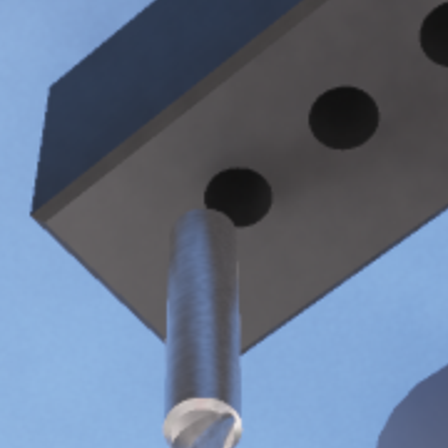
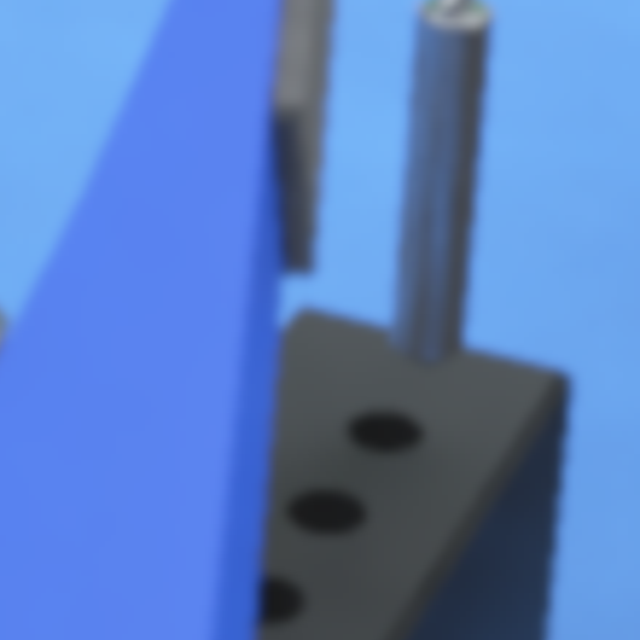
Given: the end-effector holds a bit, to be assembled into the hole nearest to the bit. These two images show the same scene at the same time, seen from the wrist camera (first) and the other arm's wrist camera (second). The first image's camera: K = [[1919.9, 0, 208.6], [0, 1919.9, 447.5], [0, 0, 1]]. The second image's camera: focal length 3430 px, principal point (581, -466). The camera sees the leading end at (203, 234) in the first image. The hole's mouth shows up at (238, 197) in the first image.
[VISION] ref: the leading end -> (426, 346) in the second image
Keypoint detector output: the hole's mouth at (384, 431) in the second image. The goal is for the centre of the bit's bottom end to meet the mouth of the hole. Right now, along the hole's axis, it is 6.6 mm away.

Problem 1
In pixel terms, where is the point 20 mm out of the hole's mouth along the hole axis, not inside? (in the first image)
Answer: (241, 322)
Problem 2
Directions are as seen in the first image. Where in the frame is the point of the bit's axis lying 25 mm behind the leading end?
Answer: (202, 406)
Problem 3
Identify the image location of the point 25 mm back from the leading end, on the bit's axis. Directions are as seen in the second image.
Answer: (451, 46)
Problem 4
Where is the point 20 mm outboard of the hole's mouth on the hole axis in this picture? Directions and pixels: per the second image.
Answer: (403, 194)
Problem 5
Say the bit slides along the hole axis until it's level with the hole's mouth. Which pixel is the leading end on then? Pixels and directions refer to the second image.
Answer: (420, 423)
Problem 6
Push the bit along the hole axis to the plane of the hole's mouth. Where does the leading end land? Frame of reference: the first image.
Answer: (203, 196)
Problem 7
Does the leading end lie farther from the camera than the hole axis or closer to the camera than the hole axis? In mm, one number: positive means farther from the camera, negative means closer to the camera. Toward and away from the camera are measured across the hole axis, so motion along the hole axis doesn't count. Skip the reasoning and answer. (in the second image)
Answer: 1.4
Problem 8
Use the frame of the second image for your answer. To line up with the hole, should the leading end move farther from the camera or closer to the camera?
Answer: Closer
